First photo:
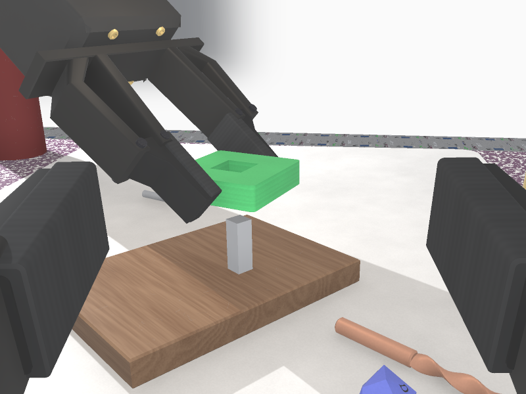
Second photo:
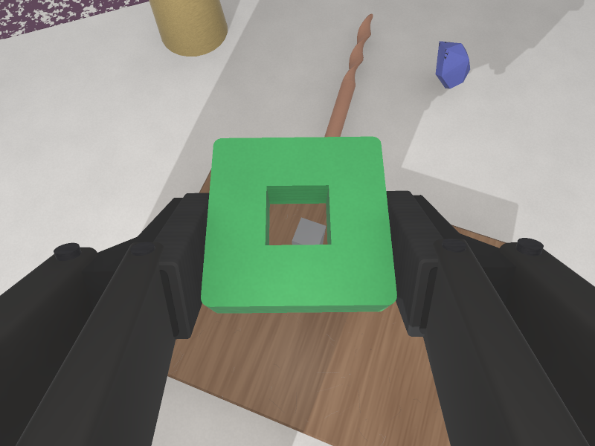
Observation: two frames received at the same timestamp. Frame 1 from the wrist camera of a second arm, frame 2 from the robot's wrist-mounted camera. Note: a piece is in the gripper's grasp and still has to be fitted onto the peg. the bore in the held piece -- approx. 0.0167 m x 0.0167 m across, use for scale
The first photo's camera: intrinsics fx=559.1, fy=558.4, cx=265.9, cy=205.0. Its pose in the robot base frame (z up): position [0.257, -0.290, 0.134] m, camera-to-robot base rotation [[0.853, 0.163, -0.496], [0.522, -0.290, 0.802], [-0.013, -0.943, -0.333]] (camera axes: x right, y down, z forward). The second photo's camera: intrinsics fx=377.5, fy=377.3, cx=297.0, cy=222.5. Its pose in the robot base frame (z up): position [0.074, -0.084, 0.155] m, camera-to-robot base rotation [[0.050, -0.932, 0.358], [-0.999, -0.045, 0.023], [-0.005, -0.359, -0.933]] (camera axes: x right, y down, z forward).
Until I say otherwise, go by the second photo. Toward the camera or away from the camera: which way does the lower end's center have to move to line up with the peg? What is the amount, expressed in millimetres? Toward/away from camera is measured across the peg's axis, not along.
Away, 4 mm

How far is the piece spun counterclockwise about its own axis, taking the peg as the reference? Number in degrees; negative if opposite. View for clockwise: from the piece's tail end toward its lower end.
+20.9
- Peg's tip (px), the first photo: x=238, y=219
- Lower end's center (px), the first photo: x=235, y=190
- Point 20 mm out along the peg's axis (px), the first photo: x=237, y=178
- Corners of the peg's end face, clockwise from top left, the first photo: x=225, y=219, x=240, y=214, x=251, y=219, x=237, y=223
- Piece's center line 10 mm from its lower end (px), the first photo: x=234, y=170
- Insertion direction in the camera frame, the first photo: [0.01, 0.94, 0.33]
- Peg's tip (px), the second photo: x=309, y=233
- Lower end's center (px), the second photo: x=298, y=230
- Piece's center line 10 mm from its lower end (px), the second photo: x=298, y=217
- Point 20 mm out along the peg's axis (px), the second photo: x=310, y=209
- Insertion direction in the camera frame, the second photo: [0.01, 0.36, 0.93]
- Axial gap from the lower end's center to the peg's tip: 13 mm
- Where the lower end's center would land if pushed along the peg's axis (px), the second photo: x=298, y=243
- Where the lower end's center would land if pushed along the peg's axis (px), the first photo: x=236, y=215
